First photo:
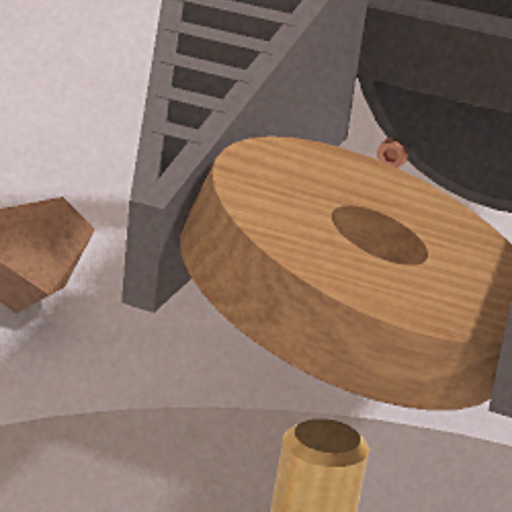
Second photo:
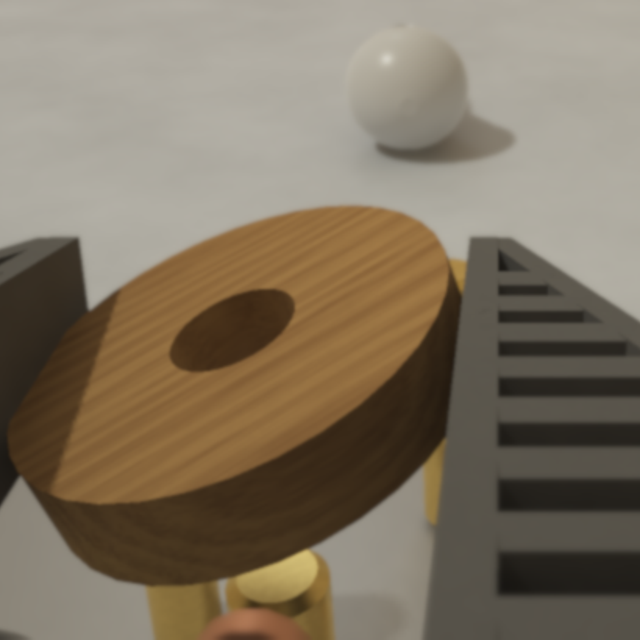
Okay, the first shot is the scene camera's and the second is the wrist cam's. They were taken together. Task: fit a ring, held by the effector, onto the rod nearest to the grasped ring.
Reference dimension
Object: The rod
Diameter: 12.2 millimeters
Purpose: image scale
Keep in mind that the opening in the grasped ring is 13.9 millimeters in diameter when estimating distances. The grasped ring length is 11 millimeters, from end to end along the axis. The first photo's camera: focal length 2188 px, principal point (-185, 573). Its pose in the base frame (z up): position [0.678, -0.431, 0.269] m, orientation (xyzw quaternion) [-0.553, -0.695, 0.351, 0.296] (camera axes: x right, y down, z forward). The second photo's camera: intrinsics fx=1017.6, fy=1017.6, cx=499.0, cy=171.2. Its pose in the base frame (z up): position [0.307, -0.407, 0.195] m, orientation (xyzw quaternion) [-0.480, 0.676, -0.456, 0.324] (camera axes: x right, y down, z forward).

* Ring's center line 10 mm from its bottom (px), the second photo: (236, 335)
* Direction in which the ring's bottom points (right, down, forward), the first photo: [-0.30, 0.74, 0.60]
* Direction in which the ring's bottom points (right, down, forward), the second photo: [0.27, 0.85, 0.45]
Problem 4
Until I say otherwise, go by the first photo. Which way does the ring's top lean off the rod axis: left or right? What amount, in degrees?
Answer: Right, 17°
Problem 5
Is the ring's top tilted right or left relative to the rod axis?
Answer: Right
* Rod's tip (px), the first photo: (327, 435)
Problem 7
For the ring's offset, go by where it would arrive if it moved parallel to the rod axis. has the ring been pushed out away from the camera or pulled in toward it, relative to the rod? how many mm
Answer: pulled in toward the camera, 1.6 mm
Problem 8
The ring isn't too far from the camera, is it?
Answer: No, it isn't.
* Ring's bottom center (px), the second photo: (271, 406)
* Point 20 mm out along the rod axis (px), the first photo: (350, 310)
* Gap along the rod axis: 21.9 mm
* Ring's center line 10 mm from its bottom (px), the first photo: (376, 241)
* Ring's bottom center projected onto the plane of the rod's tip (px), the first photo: (317, 439)
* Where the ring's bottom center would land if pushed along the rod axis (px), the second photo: (286, 561)
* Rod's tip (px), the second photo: (277, 572)
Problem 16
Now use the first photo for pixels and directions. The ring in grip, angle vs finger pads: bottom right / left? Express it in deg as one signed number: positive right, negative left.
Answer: -16
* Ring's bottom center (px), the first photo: (342, 302)
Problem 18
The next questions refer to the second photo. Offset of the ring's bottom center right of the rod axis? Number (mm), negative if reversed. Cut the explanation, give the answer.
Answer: +1.2
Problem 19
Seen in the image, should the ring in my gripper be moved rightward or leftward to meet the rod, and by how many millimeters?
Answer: Leftward, 1.2 mm
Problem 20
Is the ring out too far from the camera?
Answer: Yes
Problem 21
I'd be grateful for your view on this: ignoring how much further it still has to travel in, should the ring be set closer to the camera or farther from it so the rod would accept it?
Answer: closer
